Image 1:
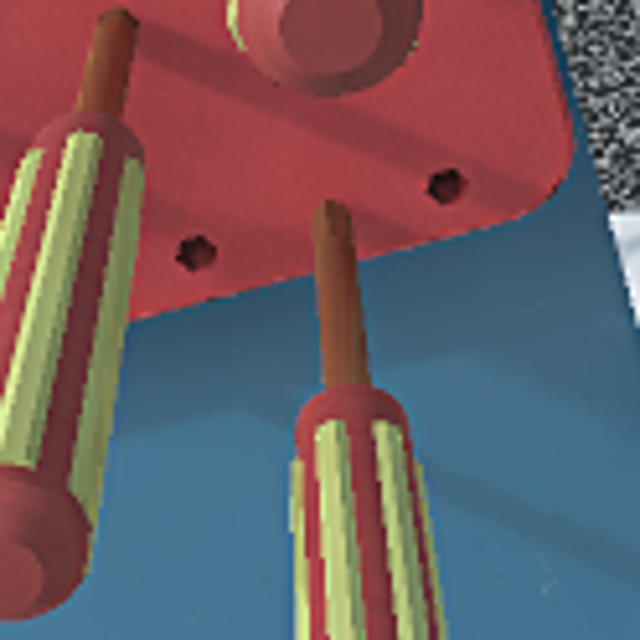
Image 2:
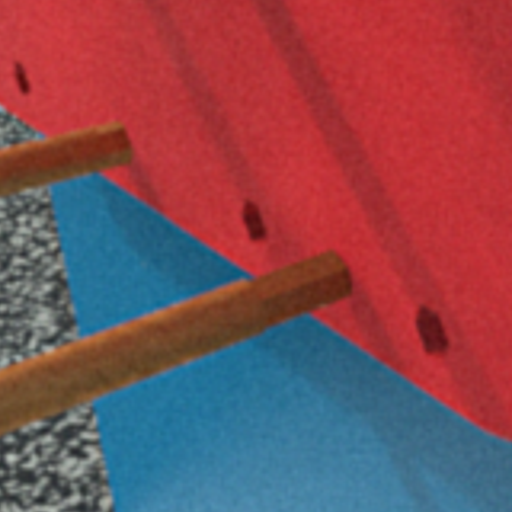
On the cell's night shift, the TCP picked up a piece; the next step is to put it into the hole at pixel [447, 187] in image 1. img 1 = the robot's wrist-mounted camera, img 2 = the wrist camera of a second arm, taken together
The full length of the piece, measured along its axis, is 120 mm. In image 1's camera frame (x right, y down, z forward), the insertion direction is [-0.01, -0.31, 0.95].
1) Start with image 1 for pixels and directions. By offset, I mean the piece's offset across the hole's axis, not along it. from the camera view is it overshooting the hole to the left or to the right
to the left
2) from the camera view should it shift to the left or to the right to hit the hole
to the right
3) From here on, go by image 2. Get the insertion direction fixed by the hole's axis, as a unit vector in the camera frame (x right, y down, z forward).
[0.81, -0.31, 0.50]
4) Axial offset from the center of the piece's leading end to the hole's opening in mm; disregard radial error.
0.3 mm
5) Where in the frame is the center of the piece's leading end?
[340, 273]
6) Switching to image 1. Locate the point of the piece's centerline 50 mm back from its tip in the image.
[353, 439]
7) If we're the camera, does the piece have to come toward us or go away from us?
toward us
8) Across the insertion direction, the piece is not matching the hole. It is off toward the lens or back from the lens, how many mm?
Back from the lens, 1.7 mm.
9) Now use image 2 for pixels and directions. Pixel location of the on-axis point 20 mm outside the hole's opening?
[237, 401]
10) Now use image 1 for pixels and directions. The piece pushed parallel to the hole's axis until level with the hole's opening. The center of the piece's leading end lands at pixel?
[331, 213]
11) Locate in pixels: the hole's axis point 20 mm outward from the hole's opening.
[461, 257]
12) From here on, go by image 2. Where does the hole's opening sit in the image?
[431, 333]
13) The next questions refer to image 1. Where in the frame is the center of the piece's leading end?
[331, 214]
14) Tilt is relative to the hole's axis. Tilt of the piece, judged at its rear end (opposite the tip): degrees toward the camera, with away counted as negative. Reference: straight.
-3°
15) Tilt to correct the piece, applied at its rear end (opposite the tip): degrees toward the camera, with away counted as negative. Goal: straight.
3°
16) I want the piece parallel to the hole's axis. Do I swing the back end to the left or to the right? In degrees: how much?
Left, 1°
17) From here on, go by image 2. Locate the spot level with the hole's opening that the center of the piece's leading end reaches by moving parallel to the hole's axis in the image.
[342, 272]
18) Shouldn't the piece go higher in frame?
No
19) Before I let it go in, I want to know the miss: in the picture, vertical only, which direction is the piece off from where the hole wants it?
Up
